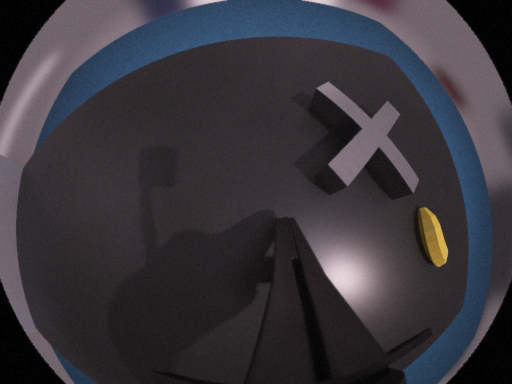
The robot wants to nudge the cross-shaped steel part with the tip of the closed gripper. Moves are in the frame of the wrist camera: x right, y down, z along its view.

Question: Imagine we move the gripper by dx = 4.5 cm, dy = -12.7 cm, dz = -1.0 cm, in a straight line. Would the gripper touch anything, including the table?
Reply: No
